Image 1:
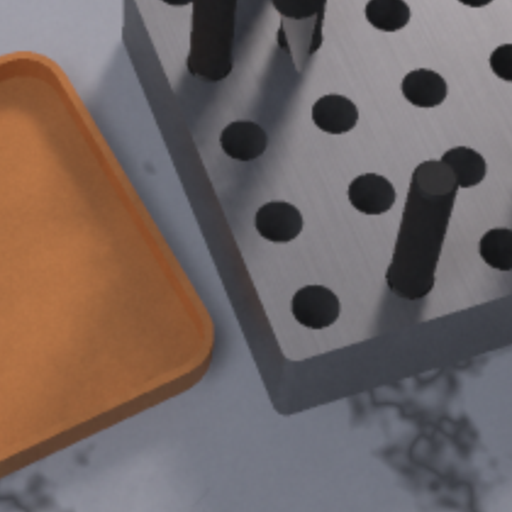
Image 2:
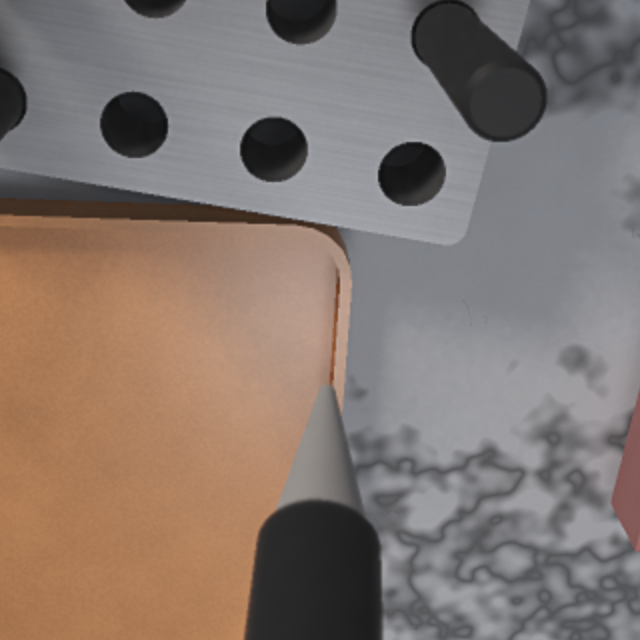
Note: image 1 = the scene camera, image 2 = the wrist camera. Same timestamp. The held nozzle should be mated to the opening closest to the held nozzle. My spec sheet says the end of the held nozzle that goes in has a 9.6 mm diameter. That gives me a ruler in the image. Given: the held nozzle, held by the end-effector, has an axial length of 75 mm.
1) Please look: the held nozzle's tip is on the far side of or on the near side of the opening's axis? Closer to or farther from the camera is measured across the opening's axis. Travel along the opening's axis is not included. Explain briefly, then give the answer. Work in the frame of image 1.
Image 1: tip at (300, 68), opening at (278, 221)
Image 2: tip at (327, 391), opening at (273, 149)
Let g be the gap along the axis, d the offset away from image 1's camera, and s the offset to the right in image 1
s ≈ -0.2 mm
In image 1 it looks 34.7 mm out along the axis: 0.5 g + 0.87 d = 34.7
In image 2 it looks 27.5 mm out along the axis: 0.28 g - 0.62 d - 0.73 s = 27.5
Solving: g = 81.8 mm, d = -7.2 mm
=> Near side
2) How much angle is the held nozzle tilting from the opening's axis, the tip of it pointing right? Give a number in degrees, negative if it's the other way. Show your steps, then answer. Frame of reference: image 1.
Tip at (300, 68)
20 mm back along its center line: (298, 15)
If it were straight, that would be at (307, 18)
The difference has a component of 9.4 px left
At about 4.61 px/mm, that's 9.4 / 4.61 = 2.0 mm
Its rear end leans asin(2.0 / 20) = 6° that way, so its tip points right
=> 6
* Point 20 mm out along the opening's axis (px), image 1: (284, 182)
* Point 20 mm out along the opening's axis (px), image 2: (274, 183)
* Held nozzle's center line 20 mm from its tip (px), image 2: (320, 505)
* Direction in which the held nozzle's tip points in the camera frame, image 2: [0.10, -0.44, 0.89]
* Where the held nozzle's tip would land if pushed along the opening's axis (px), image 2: (303, 173)
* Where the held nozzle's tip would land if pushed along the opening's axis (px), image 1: (274, 245)
